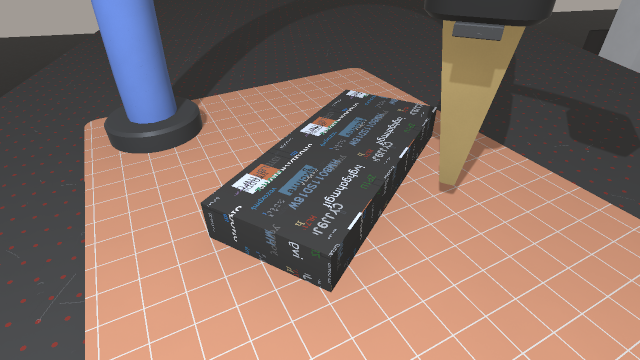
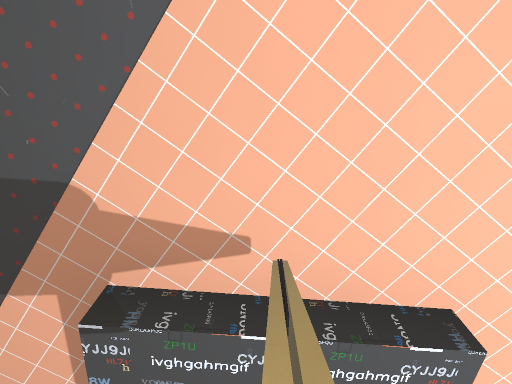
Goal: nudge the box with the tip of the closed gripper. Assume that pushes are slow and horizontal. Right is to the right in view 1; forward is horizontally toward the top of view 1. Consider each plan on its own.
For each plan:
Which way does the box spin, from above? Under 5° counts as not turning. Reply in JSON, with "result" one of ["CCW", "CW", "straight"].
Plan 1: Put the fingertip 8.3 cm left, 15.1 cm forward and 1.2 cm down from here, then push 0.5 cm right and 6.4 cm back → {"result": "CW"}
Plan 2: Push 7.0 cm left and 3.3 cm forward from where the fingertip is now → {"result": "straight"}
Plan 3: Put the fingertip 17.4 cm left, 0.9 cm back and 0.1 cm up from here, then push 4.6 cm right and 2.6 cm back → {"result": "CCW"}
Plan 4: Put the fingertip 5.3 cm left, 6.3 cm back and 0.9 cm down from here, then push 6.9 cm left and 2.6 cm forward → {"result": "CW"}
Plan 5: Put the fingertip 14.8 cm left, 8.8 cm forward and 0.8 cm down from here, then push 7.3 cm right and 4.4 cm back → {"result": "CW"}
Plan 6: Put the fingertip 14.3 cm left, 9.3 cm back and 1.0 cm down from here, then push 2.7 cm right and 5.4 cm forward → {"result": "straight"}
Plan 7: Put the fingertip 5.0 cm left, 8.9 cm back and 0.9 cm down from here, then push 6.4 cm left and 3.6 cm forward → {"result": "CW"}
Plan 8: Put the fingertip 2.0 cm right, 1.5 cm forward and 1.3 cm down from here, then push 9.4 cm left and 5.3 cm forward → {"result": "CCW"}
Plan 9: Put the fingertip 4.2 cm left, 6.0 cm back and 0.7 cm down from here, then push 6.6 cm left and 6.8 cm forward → {"result": "CW"}
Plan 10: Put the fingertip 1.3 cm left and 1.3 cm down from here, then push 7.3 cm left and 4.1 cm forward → {"result": "straight"}
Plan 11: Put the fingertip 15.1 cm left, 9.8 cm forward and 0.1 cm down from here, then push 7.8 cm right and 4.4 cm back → {"result": "CW"}
